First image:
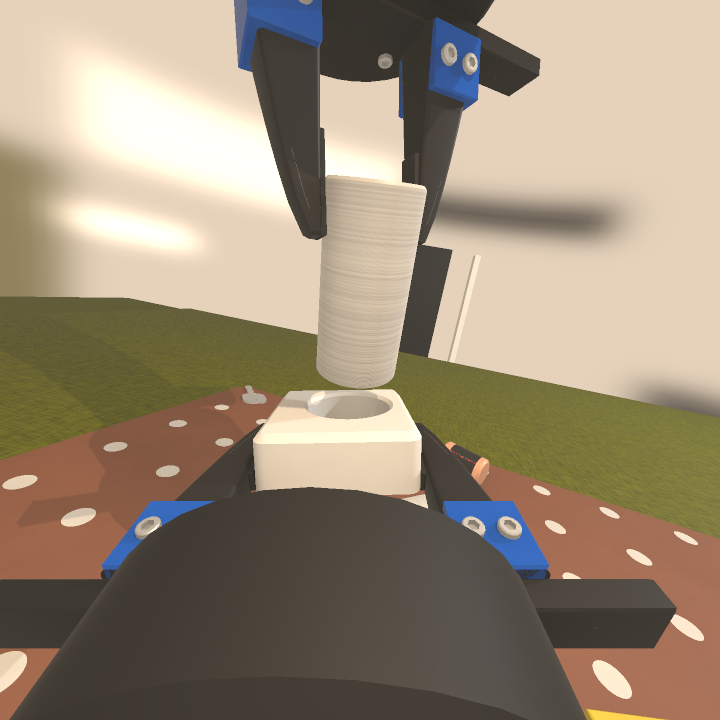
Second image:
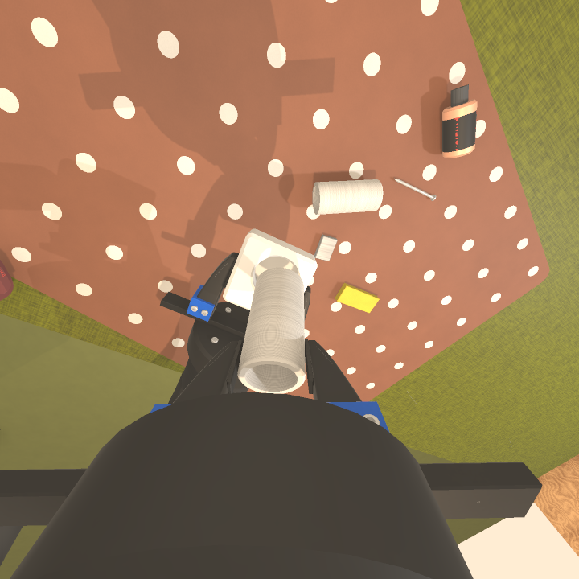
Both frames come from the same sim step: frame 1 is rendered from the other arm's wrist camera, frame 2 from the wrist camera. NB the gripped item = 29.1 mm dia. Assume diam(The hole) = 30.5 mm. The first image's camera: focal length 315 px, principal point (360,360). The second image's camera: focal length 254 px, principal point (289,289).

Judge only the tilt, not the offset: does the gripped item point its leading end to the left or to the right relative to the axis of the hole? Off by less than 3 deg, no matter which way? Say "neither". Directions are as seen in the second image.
neither
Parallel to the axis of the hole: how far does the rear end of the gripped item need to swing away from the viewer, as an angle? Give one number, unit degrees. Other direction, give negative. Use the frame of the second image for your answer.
-19
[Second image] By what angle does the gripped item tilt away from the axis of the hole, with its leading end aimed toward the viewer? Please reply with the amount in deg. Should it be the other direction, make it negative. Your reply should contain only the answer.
19
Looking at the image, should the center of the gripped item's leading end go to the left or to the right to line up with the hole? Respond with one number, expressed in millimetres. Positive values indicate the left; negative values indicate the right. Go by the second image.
3.1
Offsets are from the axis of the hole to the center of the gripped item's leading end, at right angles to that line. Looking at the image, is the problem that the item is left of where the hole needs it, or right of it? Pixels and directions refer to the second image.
It's right of it.
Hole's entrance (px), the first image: (348,403)
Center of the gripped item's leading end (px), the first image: (355,366)
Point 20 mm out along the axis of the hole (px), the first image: (348,350)
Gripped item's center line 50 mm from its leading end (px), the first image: (371,221)
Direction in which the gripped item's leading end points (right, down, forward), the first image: [-0.10, 0.88, 0.47]
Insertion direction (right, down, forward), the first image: [0.01, 0.99, 0.17]
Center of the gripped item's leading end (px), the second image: (279,286)
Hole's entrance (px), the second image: (275,279)
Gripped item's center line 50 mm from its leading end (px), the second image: (273,357)
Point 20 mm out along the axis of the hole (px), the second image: (274,291)
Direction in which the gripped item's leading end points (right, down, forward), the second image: [0.03, -0.66, 0.75]
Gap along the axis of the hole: 13.7 mm
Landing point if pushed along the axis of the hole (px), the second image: (280,279)
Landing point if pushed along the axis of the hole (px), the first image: (356,402)
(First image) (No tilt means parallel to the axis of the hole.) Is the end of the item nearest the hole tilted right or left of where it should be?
left
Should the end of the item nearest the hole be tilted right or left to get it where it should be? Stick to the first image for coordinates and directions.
right
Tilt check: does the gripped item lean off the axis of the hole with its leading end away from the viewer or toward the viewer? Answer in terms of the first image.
Away
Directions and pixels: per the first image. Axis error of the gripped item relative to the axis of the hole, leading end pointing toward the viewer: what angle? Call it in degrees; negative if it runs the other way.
-18
